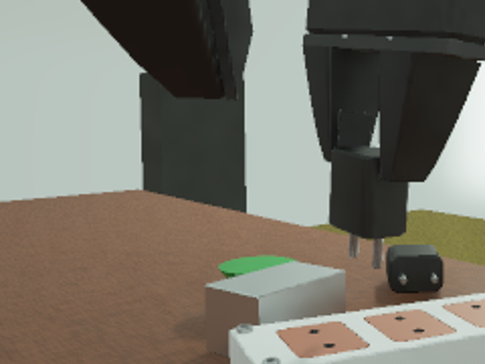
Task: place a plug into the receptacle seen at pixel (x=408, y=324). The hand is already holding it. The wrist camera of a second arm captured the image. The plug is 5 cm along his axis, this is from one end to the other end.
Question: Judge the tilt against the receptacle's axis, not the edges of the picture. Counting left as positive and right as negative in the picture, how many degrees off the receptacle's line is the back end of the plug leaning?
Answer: -3.3°
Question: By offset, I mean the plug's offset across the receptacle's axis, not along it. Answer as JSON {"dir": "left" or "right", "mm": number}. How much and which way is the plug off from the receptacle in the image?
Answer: {"dir": "left", "mm": 19.6}
